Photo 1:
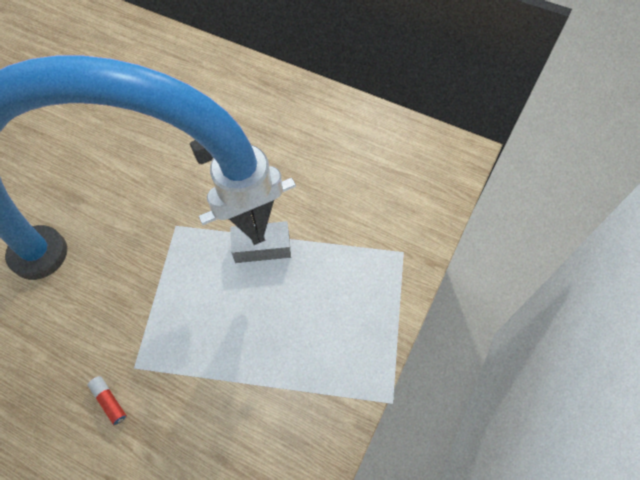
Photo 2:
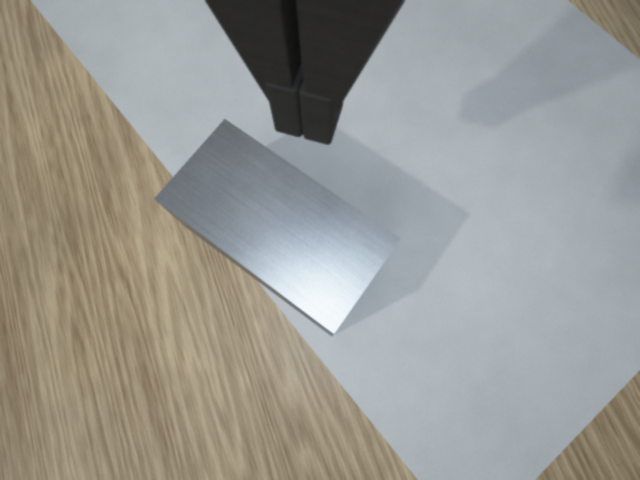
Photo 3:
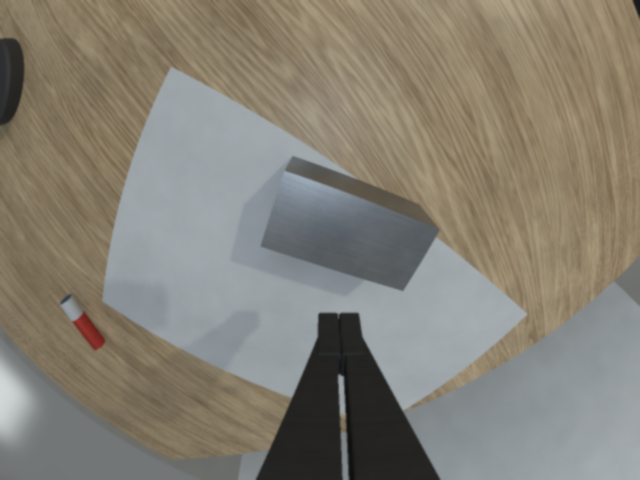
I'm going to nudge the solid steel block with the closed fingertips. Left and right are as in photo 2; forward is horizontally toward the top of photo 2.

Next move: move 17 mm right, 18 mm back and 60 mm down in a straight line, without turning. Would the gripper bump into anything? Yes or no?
Yes
